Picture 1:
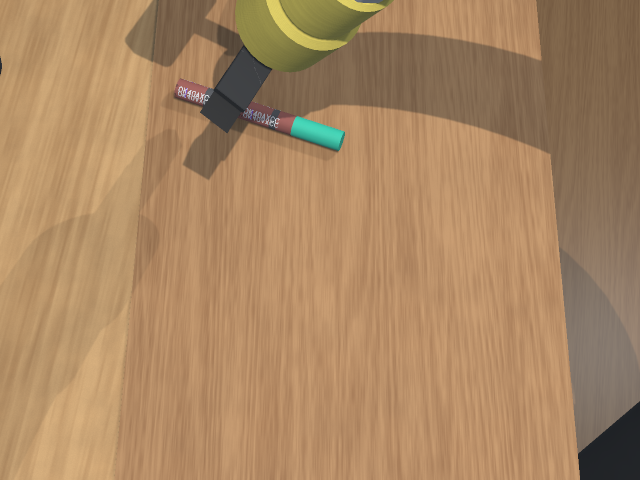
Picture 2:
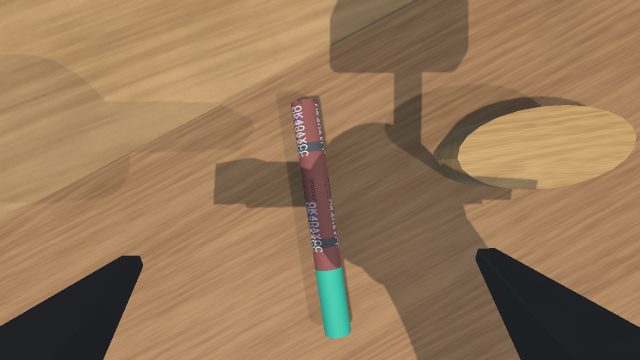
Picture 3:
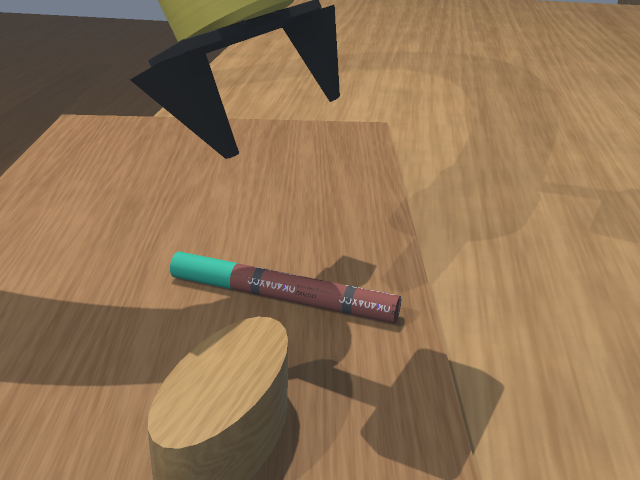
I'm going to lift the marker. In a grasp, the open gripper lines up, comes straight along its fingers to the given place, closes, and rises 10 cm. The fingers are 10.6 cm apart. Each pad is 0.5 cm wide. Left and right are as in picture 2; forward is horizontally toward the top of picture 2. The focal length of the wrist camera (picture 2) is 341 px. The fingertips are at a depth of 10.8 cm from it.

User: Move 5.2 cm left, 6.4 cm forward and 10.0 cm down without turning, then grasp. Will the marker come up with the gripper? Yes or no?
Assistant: No

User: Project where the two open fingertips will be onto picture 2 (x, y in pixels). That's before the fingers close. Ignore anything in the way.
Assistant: (134, 110) and (312, 109)

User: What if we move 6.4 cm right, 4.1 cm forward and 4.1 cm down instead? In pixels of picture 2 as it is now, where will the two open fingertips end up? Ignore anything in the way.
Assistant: (335, 140) and (573, 137)

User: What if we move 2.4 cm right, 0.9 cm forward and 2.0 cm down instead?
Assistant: (233, 222) and (515, 217)

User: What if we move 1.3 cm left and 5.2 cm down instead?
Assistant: (168, 231) and (396, 227)
